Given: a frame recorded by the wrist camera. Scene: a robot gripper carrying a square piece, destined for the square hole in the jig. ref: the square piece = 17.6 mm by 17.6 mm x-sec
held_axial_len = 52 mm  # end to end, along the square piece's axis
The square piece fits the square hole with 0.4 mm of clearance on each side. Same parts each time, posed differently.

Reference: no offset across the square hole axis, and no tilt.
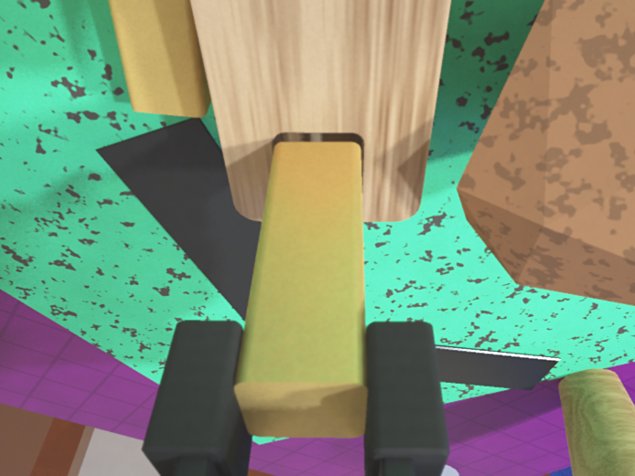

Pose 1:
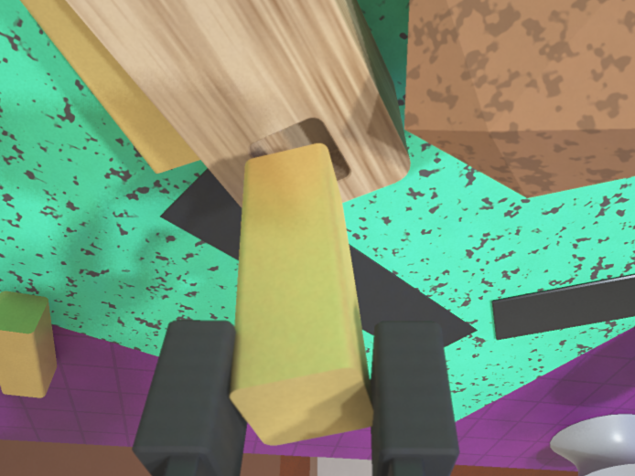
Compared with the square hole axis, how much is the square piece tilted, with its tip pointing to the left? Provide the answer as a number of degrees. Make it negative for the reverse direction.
4
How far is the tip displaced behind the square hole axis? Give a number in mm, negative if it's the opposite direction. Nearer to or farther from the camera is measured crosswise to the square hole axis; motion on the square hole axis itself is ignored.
-1.5
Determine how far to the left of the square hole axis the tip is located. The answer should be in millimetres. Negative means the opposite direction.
1.0
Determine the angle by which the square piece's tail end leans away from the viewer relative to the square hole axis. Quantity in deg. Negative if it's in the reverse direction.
-2
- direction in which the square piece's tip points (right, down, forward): [-0.10, -0.68, 0.72]
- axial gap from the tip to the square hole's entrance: 10.0 mm

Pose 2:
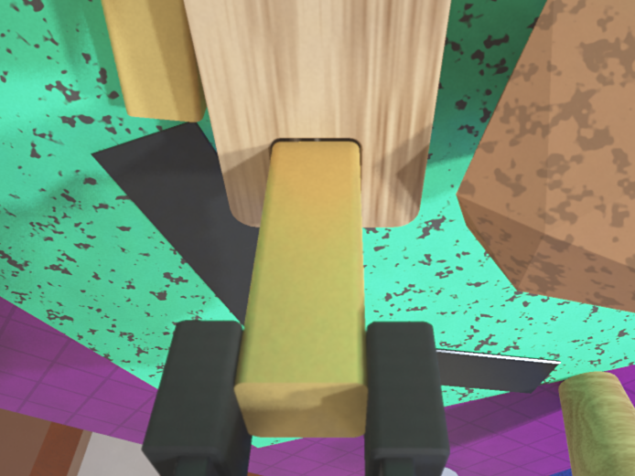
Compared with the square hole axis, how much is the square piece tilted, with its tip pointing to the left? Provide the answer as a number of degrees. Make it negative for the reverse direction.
0
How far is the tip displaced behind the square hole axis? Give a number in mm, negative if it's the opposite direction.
0.1
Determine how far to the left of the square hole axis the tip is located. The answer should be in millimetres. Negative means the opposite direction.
-0.1
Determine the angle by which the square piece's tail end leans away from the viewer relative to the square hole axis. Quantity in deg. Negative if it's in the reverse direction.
0
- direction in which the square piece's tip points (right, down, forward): [0.00, -0.72, 0.69]
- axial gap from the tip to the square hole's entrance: 0.2 mm

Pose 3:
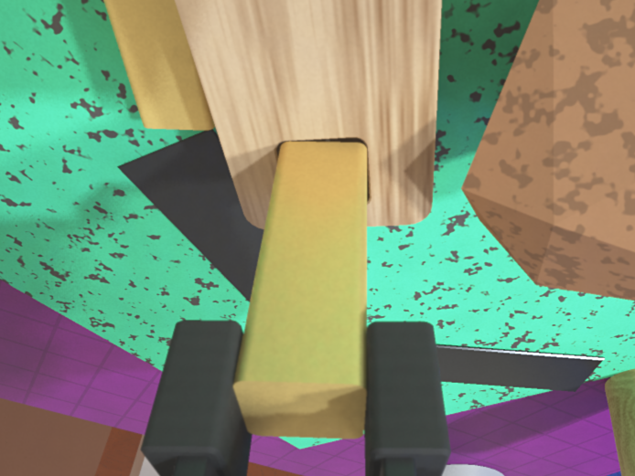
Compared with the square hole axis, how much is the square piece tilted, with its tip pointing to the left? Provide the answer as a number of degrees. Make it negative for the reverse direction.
0
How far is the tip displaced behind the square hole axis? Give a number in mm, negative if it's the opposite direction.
-0.1
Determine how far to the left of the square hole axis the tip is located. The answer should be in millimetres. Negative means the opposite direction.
0.0
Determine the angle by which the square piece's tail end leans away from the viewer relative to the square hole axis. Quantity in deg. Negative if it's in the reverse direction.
0
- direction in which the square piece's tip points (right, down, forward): [0.04, -0.72, 0.69]
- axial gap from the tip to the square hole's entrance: 0.2 mm

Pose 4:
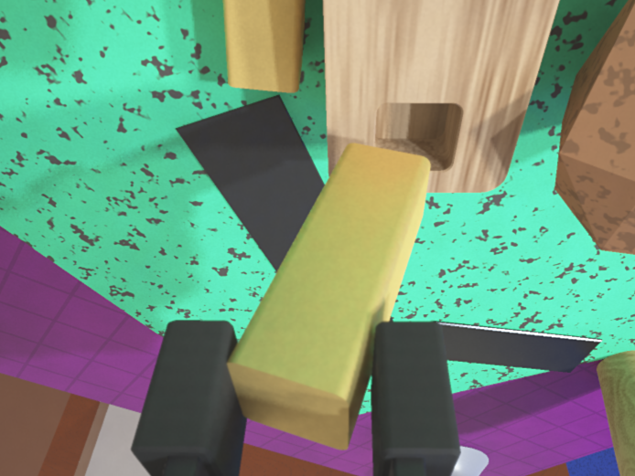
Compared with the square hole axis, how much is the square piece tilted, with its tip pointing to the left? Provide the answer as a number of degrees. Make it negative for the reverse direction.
-18
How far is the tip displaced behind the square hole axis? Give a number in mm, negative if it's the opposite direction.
0.1
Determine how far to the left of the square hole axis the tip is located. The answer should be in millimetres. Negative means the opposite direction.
7.7
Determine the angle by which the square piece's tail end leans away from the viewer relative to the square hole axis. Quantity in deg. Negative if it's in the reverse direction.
-4
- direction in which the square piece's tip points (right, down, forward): [0.32, -0.68, 0.66]
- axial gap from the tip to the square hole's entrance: 13.6 mm

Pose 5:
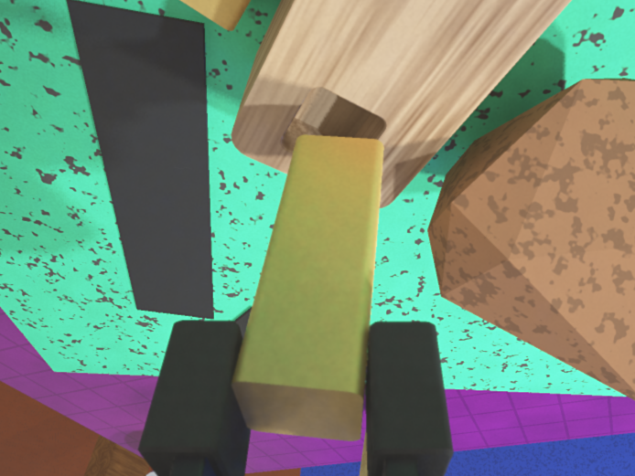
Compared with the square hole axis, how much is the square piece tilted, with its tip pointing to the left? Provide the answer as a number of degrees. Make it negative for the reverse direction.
-4
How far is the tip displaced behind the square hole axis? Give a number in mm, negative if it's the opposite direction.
0.5
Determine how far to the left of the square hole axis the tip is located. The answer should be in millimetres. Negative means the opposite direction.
-2.3
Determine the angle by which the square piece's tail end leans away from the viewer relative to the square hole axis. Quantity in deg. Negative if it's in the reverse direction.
2
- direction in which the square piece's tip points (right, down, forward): [0.11, -0.74, 0.66]
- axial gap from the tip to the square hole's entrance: 11.8 mm

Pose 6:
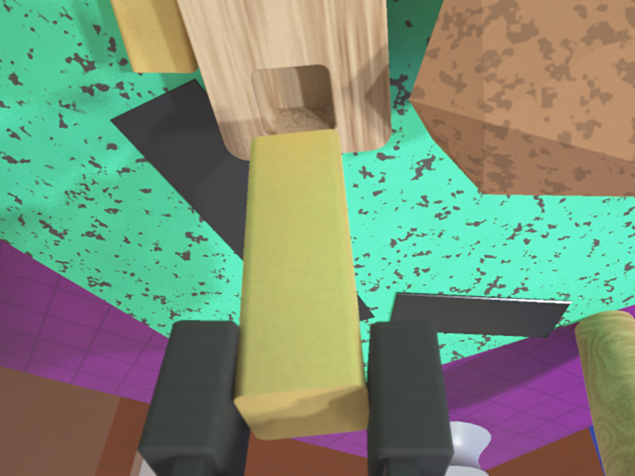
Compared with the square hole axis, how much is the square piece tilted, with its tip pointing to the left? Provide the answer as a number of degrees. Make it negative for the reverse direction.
5
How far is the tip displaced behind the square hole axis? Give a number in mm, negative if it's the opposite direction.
-0.5
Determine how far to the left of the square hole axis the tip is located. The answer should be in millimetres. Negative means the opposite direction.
-2.9
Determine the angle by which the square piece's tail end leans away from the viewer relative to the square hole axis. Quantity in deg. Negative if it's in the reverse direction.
3
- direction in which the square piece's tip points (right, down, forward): [-0.07, -0.76, 0.64]
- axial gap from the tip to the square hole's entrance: 24.1 mm

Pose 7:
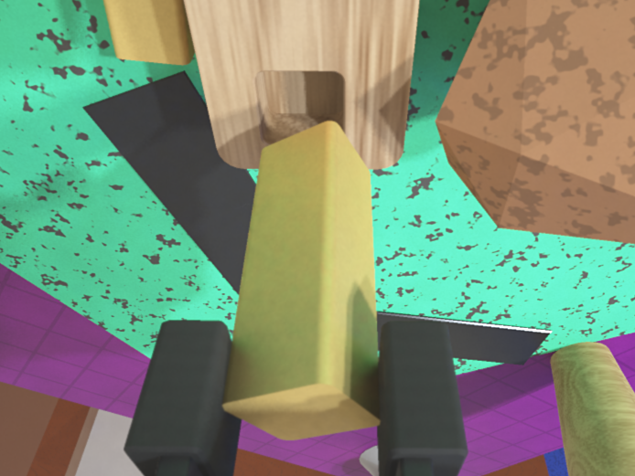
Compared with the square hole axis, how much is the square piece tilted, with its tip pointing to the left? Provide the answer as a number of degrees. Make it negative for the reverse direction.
1
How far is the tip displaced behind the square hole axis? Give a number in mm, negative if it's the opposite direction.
4.7
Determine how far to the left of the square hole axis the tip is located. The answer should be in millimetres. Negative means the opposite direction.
-4.4
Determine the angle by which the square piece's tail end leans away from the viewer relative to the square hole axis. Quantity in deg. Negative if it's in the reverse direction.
5
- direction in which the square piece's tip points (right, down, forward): [0.01, -0.77, 0.63]
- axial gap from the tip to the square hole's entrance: 11.6 mm
